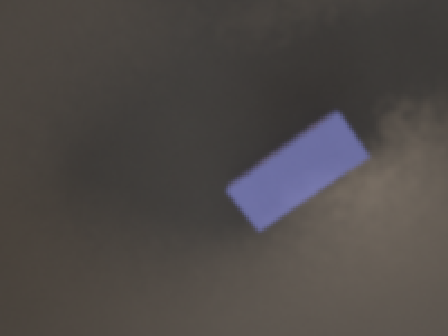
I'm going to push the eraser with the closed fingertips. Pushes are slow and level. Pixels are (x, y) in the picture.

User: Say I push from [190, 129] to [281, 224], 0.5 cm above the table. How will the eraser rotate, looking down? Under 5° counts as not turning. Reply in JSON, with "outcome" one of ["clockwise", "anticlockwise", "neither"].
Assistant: {"outcome": "anticlockwise"}
